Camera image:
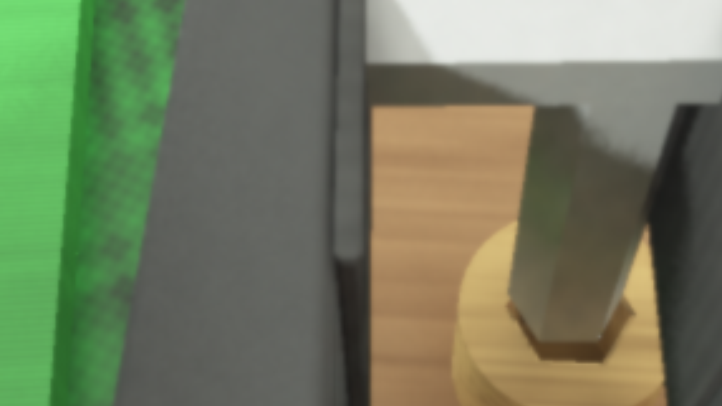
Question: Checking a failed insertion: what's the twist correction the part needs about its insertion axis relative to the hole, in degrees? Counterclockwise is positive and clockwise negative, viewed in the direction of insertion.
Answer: -3°
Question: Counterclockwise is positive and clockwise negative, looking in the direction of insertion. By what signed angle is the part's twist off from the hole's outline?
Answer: +3°
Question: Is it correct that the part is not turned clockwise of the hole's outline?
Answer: Yes
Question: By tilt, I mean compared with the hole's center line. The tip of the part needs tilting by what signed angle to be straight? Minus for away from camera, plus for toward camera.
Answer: +4°
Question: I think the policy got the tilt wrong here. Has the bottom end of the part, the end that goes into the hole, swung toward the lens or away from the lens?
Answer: away
